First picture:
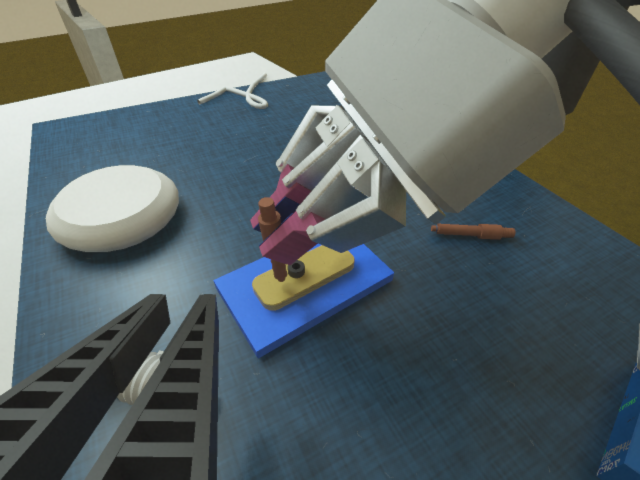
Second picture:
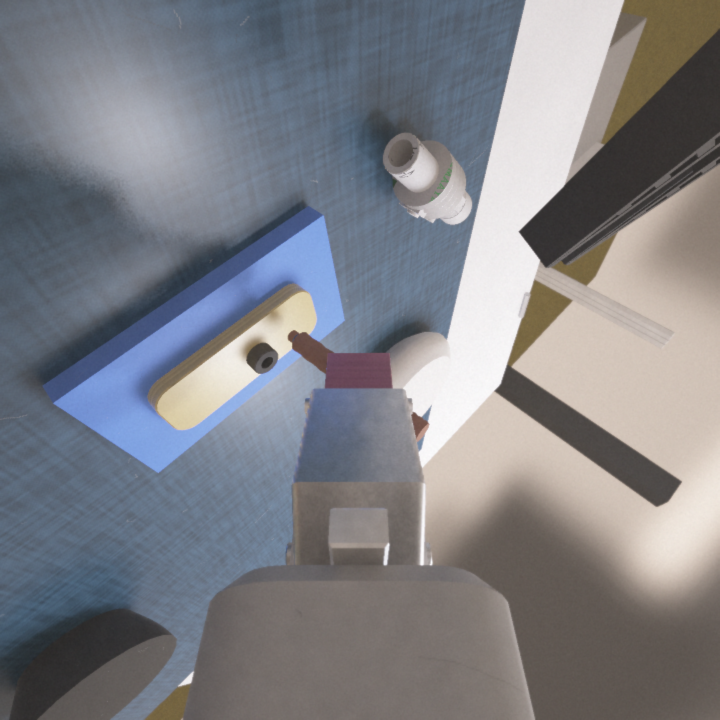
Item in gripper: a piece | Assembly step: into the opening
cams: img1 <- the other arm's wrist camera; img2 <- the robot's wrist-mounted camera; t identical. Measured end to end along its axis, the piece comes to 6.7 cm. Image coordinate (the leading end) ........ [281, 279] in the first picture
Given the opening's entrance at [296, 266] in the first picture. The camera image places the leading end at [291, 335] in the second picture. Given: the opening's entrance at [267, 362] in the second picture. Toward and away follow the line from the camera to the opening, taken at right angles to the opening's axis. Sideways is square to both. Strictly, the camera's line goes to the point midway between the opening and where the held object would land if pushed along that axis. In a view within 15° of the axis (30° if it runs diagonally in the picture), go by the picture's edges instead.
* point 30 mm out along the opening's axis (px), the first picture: [294, 234]
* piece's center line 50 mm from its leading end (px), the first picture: [270, 224]
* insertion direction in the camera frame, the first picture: [-0.02, 0.71, 0.70]
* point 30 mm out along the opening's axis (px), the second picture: [315, 407]
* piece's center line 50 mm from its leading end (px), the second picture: [385, 405]
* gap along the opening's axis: 0 mm
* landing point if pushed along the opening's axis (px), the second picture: [291, 334]
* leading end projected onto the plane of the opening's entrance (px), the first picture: [281, 279]

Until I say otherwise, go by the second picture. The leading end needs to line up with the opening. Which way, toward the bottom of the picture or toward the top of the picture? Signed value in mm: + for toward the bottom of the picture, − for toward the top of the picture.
15

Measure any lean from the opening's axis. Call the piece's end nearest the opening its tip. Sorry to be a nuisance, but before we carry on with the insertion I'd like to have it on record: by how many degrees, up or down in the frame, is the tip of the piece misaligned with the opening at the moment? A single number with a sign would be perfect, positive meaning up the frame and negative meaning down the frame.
-3°

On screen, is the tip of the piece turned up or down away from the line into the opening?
down

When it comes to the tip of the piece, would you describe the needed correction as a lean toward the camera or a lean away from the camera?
Away

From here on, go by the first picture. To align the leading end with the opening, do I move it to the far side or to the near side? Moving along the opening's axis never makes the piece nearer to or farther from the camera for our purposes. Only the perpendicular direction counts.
far side

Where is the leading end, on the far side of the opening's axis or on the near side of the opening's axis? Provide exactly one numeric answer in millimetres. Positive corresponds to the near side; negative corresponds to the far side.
11
